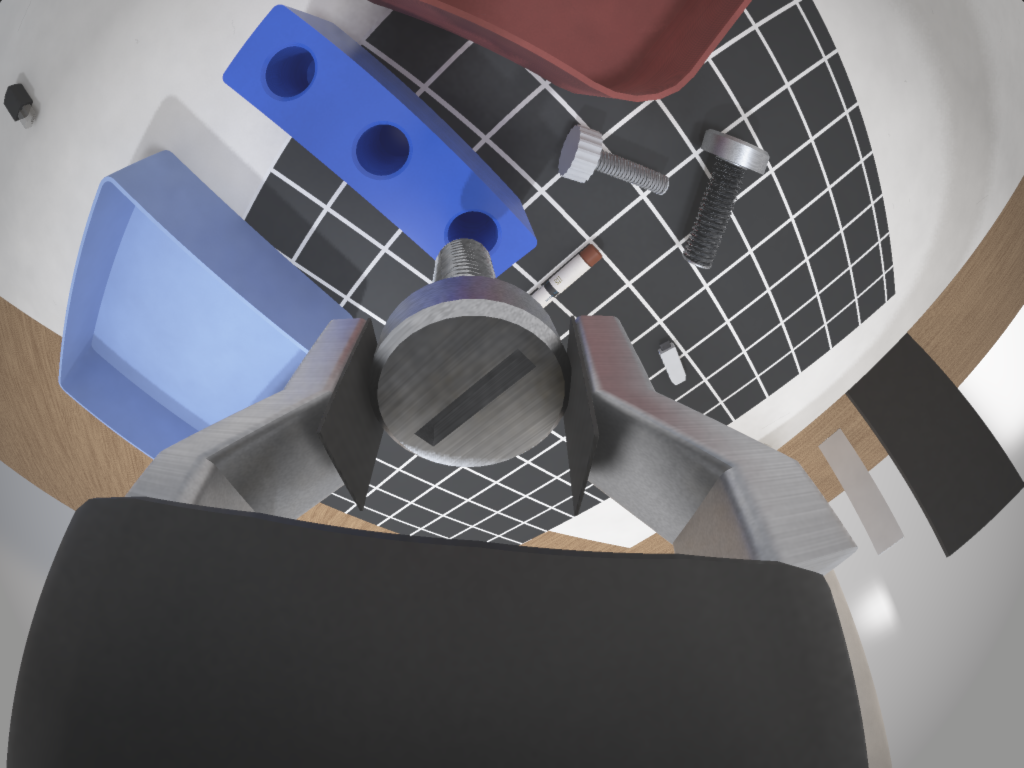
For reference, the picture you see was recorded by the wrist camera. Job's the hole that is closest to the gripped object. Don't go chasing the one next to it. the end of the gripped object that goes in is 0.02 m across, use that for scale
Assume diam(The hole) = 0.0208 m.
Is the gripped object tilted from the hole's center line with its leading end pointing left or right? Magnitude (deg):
1.3 degrees left
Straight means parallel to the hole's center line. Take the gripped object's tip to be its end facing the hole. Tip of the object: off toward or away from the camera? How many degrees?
Away, 7.0°
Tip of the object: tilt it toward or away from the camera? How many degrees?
Toward, 7.0°
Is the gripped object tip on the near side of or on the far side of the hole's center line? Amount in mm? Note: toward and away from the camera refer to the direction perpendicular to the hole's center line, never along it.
0.5 mm to the far side
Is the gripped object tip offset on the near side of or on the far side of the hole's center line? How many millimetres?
0.5 mm to the far side
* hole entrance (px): (472, 236)
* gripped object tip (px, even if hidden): (463, 263)
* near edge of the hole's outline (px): (473, 212)
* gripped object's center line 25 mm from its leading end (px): (464, 289)
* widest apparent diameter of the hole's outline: 51 px
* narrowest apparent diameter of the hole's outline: 46 px
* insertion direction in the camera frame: [-0.10, -0.68, 0.73]
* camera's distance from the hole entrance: 16.7 cm
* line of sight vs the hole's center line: 21.0 degrees
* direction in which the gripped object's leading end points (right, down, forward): [-0.12, -0.58, 0.80]
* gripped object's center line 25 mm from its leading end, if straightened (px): (463, 299)
